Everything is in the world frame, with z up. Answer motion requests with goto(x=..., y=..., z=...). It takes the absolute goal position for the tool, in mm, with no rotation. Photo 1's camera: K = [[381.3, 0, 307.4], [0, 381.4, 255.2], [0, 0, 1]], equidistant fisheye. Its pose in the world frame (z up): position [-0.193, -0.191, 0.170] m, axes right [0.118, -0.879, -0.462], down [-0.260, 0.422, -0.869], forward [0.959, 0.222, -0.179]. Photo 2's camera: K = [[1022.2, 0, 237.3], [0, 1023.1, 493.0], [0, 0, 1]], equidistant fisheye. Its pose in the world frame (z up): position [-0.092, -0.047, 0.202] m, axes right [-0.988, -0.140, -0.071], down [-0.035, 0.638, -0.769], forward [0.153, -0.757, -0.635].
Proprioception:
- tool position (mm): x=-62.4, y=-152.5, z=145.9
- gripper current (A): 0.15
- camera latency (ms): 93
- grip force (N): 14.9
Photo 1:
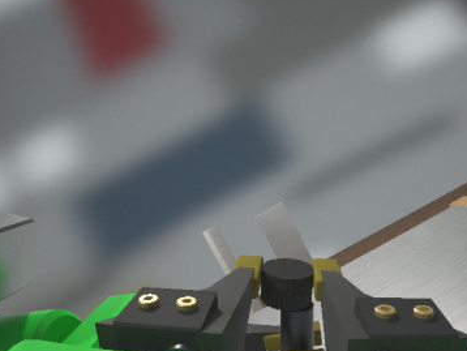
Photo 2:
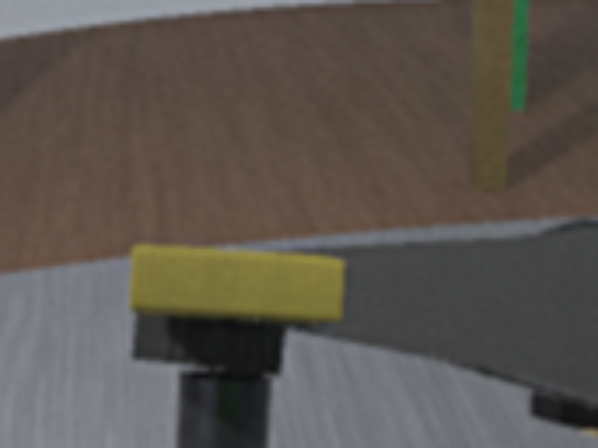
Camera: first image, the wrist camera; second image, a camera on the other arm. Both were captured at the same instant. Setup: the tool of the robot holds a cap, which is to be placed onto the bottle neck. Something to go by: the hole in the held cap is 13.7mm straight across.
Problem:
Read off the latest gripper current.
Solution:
0.15 A
